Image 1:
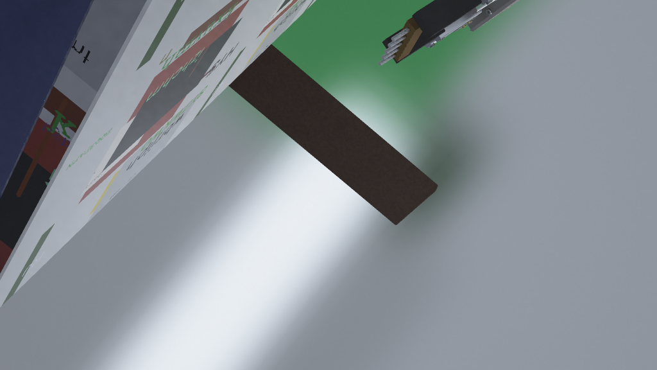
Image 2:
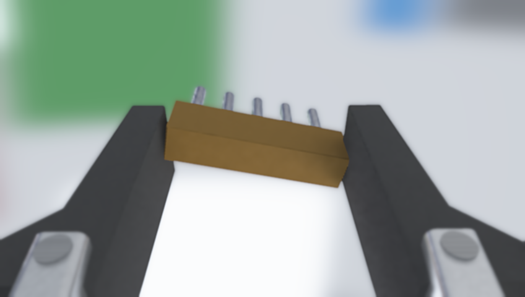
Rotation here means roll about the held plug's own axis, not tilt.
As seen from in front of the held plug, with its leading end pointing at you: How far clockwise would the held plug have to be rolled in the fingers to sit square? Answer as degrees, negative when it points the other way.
+13
